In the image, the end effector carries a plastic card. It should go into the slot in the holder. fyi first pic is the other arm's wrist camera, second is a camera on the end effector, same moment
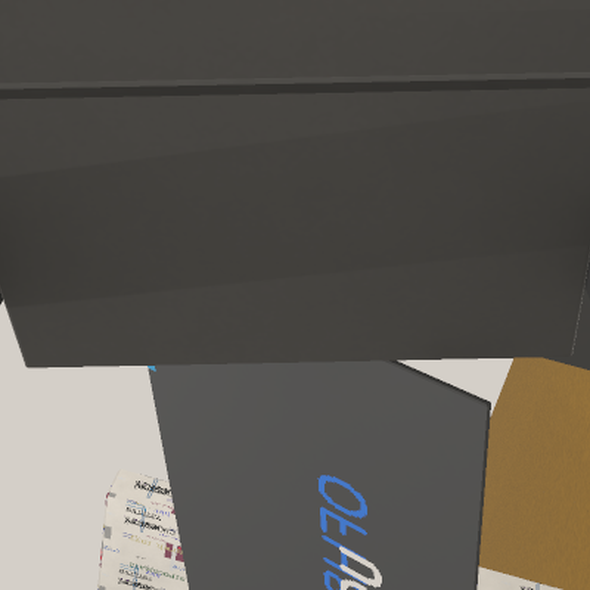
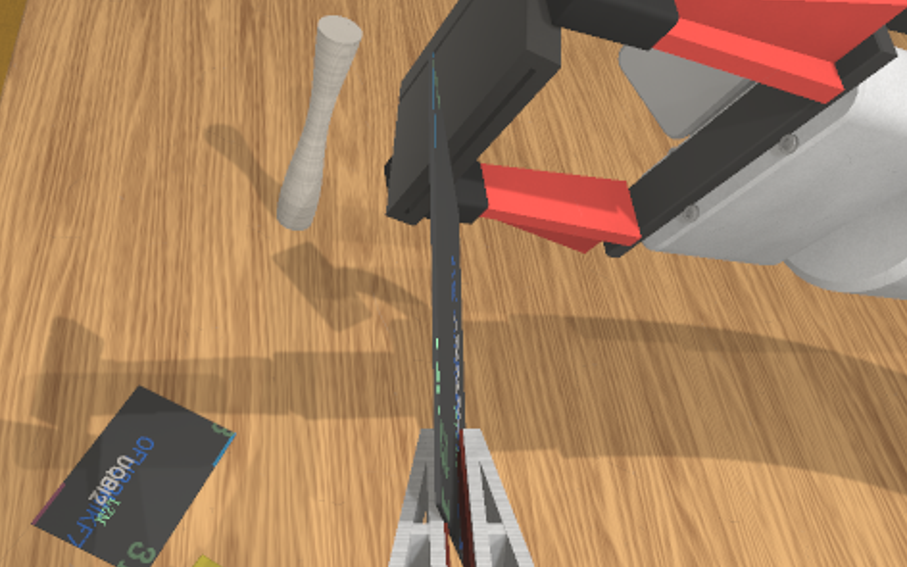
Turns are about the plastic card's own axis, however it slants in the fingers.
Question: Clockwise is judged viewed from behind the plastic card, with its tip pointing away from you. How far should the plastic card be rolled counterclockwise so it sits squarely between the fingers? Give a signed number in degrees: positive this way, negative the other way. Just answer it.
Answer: -9
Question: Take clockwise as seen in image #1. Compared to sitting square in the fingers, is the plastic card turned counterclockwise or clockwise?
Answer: Clockwise
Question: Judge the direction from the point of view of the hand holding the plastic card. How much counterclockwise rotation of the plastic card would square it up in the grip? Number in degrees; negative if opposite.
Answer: -9
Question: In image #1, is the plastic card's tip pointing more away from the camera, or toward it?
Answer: Toward
